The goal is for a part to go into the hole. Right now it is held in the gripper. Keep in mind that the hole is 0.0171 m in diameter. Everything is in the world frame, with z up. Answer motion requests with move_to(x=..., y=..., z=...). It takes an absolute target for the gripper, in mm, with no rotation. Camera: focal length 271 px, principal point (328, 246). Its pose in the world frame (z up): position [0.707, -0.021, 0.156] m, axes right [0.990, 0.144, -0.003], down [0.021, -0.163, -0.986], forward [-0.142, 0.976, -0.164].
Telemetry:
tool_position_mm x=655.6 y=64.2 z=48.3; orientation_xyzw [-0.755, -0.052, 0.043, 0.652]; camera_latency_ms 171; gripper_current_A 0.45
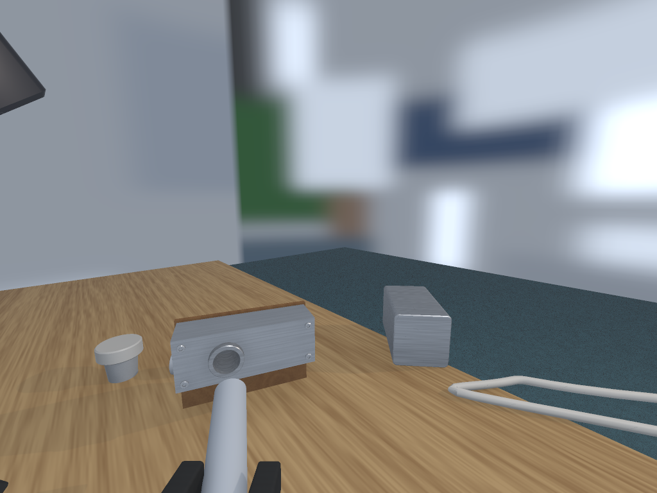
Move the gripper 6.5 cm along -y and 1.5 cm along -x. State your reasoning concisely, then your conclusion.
Now at x=655.6 y=64.2 z=48.3
Move by x=-15.0 y=-65.0 z=0.0
x: 655.6 - 15.0 = 640.6
y: 64.2 - 65.0 = -0.8
z: 48.3 + 0.0 = 48.3
Answer: move_to(x=640.6, y=-0.8, z=48.3)

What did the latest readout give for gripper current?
0.45 A
